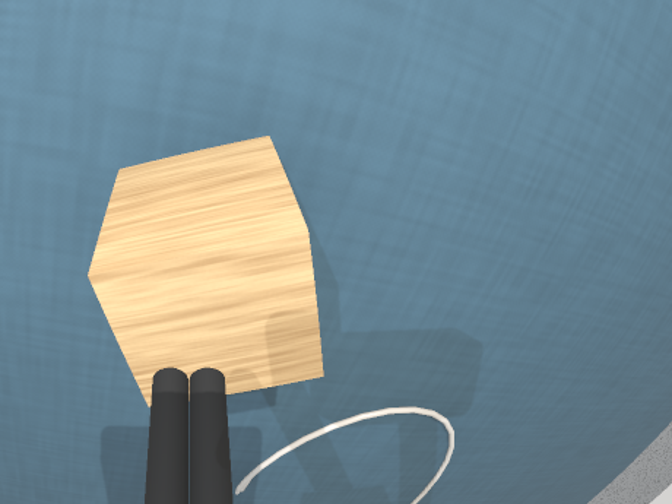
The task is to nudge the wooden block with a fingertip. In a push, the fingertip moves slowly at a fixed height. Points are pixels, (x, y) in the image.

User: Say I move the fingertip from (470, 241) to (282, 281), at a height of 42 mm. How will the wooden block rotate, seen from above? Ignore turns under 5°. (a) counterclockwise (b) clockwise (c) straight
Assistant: c
